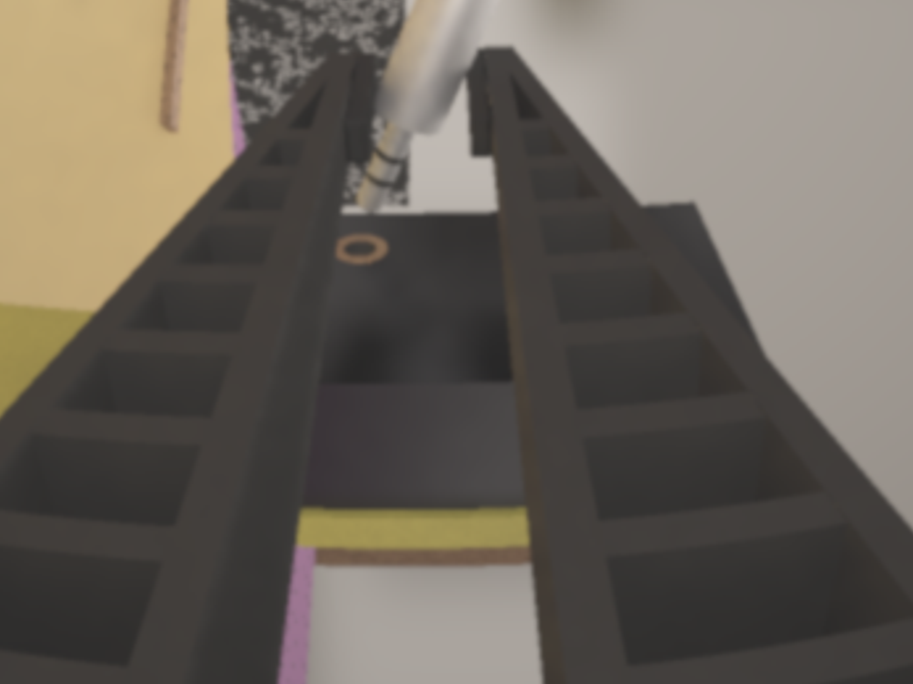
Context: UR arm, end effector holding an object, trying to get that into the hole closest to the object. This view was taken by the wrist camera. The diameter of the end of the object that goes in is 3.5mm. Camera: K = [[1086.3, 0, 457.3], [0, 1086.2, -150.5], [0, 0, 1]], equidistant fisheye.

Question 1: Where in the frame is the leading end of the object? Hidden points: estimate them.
(367, 207)
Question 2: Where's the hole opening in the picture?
(359, 248)
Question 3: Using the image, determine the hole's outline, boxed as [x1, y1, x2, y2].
[342, 240, 376, 257]
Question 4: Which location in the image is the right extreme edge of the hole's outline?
(376, 248)
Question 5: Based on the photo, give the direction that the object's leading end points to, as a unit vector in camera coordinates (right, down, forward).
[-0.38, 0.91, 0.15]
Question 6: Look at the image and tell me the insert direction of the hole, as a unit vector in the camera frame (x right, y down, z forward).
[0.01, 0.99, 0.16]
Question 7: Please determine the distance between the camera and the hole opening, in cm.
13.9 cm
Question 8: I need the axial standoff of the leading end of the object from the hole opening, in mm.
3.8 mm
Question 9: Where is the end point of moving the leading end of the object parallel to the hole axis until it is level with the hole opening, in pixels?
(368, 232)
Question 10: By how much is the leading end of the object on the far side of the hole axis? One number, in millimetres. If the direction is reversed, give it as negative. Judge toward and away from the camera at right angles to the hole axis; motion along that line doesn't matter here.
+4.1
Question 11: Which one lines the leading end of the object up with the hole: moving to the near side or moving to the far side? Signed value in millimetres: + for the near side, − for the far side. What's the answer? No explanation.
+4.1
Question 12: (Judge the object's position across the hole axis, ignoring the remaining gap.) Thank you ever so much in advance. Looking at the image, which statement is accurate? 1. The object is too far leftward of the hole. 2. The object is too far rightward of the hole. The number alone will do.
2
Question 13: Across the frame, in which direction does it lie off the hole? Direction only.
right
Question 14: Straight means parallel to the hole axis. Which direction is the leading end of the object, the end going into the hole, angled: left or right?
left
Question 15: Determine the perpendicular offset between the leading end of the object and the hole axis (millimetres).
4.3 mm
